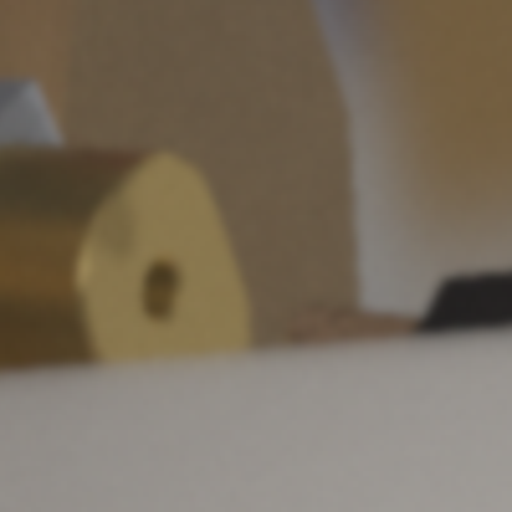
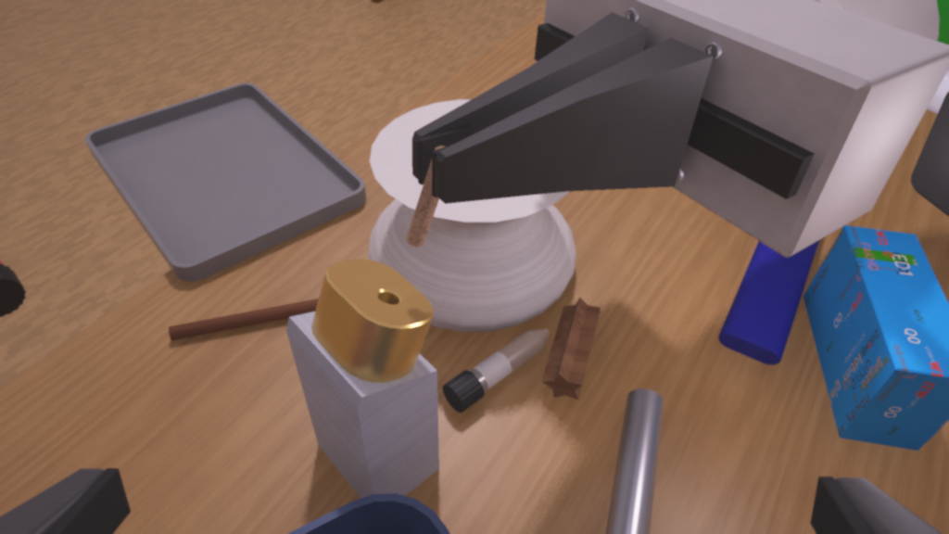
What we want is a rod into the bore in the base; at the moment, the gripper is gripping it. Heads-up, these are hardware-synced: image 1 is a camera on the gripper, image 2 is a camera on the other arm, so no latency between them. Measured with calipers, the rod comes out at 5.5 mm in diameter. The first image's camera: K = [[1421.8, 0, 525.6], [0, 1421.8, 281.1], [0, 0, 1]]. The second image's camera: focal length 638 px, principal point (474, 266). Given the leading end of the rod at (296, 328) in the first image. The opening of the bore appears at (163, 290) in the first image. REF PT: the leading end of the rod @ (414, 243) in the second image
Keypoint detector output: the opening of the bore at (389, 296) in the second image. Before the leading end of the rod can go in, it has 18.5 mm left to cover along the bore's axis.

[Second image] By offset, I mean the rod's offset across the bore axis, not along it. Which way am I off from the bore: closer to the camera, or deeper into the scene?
Deeper into the scene.

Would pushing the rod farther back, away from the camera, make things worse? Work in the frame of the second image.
Yes

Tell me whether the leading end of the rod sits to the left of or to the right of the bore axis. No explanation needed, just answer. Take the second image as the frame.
Right

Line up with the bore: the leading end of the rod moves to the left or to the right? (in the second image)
Left
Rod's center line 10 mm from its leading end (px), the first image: (382, 338)
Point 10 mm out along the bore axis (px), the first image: (241, 299)
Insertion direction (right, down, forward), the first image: [-0.94, -0.10, 0.34]
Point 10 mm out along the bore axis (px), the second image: (398, 269)
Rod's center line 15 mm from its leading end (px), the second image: (429, 198)
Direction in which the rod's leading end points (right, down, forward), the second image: [-0.32, 0.83, 0.45]
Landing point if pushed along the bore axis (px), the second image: (397, 294)
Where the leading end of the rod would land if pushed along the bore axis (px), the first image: (148, 310)

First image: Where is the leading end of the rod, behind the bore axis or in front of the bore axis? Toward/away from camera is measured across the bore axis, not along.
In front
